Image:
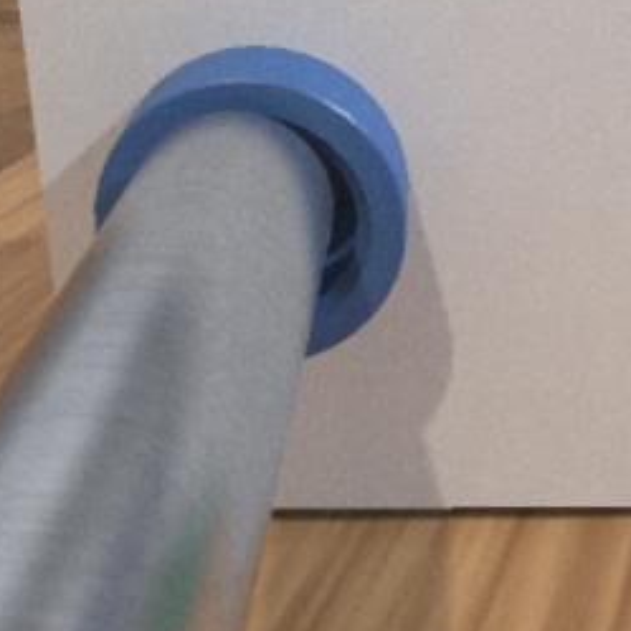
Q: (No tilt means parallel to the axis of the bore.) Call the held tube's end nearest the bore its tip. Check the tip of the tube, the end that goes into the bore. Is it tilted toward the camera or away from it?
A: Away from it
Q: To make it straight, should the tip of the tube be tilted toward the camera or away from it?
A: The tip should be tilted 2.0° toward the camera.
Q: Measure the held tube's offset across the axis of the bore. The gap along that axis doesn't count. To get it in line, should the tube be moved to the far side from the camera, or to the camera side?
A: To the far side from the camera, 4 mm.
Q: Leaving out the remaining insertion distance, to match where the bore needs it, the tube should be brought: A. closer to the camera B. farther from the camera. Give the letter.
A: B
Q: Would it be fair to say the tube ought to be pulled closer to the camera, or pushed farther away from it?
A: pushed
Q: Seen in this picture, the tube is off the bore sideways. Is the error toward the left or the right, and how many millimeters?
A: Toward the left, 3 mm
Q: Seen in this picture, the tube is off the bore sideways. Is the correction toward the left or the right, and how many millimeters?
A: Toward the right, 3 mm
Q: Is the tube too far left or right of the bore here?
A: left
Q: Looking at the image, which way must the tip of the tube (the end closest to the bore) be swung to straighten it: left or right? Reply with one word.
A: left
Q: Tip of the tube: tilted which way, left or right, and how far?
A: 1.5° to the right
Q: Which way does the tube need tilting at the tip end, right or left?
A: Left
